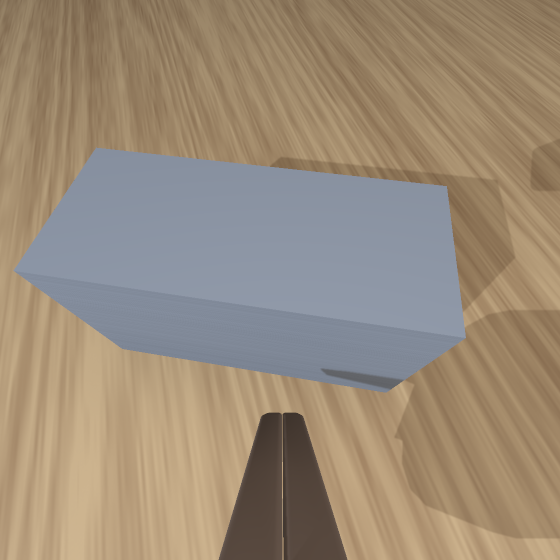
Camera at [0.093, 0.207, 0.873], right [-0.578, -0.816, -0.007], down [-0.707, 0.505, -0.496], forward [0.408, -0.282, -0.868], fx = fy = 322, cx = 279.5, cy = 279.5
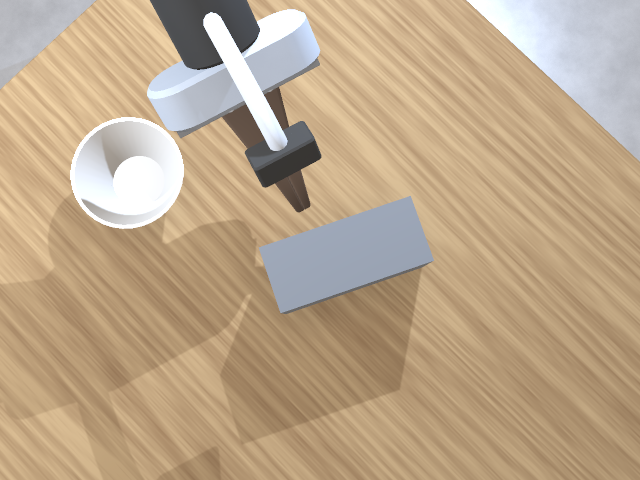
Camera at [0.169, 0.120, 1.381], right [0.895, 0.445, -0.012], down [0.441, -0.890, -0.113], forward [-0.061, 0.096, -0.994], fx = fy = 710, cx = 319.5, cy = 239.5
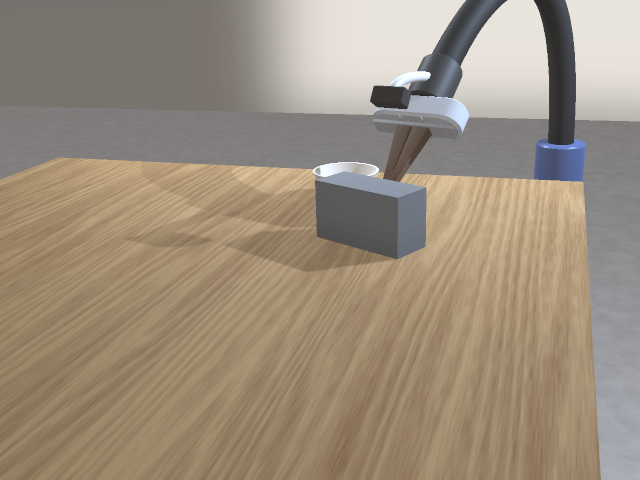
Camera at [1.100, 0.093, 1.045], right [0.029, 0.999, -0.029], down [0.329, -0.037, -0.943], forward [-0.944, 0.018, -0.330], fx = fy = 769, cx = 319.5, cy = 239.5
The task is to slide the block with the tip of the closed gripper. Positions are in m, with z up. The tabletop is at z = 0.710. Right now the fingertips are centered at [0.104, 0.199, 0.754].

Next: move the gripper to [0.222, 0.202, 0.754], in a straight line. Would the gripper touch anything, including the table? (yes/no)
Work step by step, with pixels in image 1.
Path of the gripper's tip: [282, 418] to [138, 209]
Height above the table: 0.044 m to 0.044 m
After 0.033 m, a finger hits the block at [243, 339].
Answer: yes
